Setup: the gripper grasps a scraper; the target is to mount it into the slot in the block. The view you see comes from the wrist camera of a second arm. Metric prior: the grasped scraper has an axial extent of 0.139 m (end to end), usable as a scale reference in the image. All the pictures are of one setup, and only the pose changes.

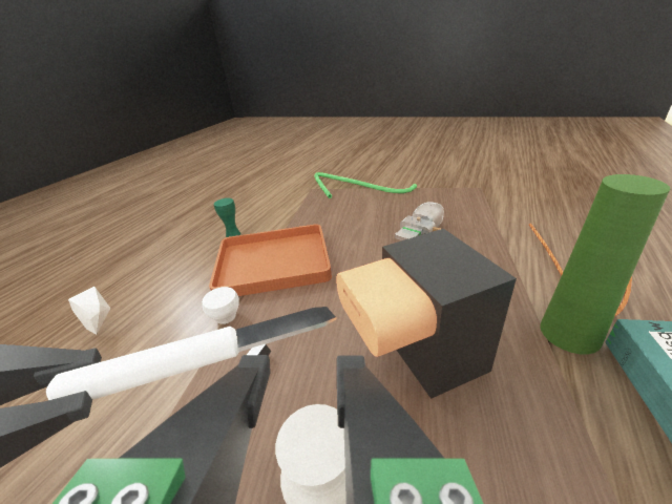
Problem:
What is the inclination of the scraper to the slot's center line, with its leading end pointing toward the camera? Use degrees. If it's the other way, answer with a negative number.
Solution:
-2
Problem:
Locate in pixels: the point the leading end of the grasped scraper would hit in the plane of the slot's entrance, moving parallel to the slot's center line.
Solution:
(350, 306)
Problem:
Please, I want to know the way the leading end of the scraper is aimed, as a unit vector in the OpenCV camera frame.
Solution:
[0.93, -0.22, 0.29]
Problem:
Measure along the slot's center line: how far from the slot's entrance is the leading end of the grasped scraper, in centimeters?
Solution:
1.20 cm

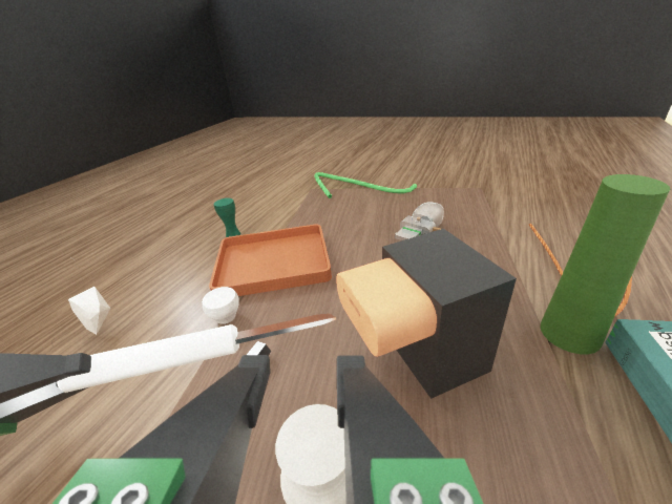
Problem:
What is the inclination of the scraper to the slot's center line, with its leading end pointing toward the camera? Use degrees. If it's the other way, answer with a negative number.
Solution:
2
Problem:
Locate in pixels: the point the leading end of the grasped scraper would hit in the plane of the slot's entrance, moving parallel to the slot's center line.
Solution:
(351, 309)
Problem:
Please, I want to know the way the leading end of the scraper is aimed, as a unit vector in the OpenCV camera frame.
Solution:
[0.96, -0.17, 0.21]
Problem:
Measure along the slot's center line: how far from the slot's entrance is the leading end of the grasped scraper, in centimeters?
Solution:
1.20 cm

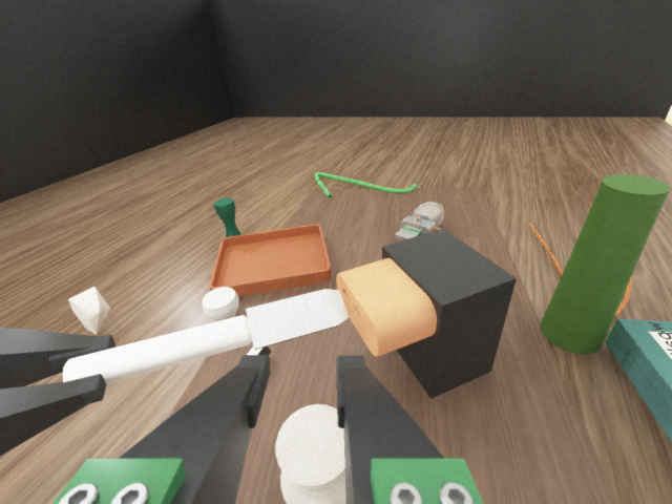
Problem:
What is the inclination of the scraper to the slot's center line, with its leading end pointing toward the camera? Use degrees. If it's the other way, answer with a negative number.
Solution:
-1
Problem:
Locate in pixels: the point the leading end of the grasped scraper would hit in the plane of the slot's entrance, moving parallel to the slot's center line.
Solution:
(350, 301)
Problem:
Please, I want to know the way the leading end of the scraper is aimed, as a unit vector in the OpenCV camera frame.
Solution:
[0.94, -0.20, 0.28]
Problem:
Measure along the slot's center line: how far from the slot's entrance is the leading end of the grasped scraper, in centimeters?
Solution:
0.40 cm

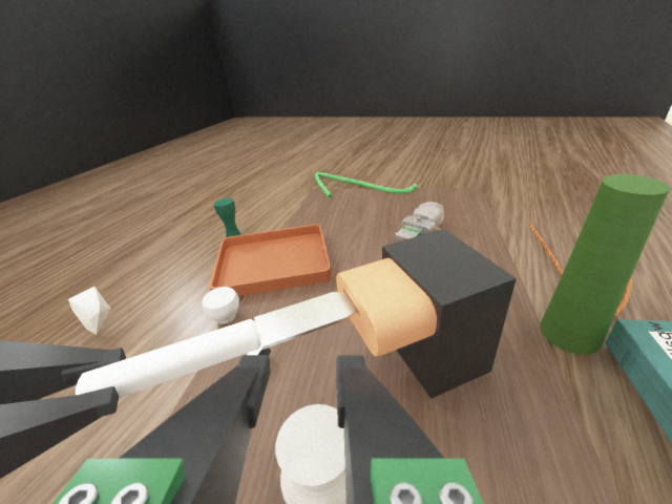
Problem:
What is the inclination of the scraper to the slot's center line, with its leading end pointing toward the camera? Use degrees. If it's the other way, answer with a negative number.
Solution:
0
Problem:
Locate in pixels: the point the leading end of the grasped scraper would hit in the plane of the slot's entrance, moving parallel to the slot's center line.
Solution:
(351, 301)
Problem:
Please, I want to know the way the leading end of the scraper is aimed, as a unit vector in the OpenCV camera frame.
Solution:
[0.93, -0.27, 0.26]
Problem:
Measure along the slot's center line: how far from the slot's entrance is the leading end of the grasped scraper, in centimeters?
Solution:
0.02 cm
